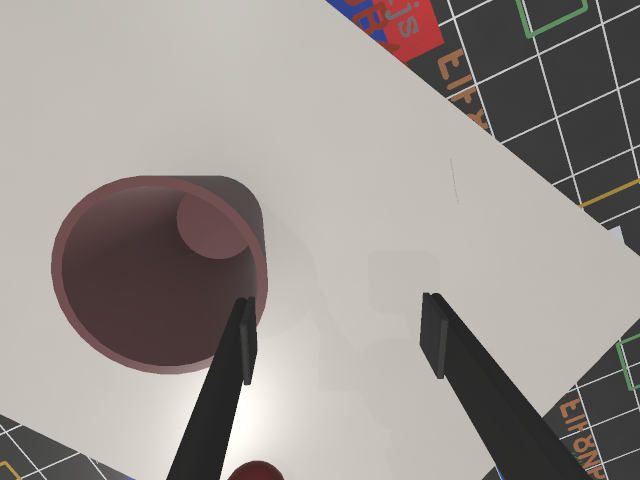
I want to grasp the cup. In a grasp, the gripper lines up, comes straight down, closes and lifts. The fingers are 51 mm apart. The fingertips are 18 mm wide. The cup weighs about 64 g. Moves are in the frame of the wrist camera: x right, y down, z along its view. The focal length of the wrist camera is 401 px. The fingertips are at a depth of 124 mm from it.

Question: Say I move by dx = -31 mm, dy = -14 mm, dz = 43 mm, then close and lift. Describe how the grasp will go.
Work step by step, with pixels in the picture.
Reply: Open fingertips: (198, 267) and (321, 265)
Their height above the table: 69 mm
Way in: clear.
The fingers overlap it by 27 mm from their tips.
Width at the pads: 8 mm
Once gripped, the pads press on it about 10° from head-on.
Weight: about 64 g
Center of mass: (197, 242), 33 mm horizontally from the middle of where it's gripped
The pads can hold that.
Answer: It's held firmly, and lifts cleanly.

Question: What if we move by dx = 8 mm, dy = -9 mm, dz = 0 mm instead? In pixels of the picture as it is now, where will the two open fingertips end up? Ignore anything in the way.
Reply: (283, 295) and (447, 291)

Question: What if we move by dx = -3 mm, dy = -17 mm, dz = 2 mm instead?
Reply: (248, 268) and (409, 265)

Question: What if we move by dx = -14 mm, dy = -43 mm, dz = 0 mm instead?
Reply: (209, 182) and (374, 180)
